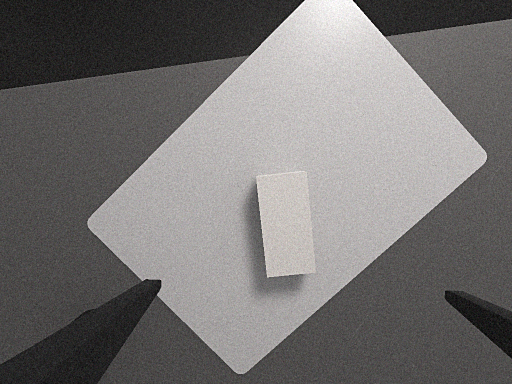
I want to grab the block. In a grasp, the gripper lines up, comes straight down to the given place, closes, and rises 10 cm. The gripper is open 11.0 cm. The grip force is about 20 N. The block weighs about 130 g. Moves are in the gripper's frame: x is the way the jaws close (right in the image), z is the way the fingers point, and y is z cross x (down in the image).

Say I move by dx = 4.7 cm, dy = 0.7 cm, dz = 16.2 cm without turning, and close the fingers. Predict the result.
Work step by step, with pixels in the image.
Open fingertips: (269, 220) and (378, 224)
Their height above the table: 1.5 cm
Way in: a finger hits the block at (264, 225).
Answer: A finger hits the block on the way in.
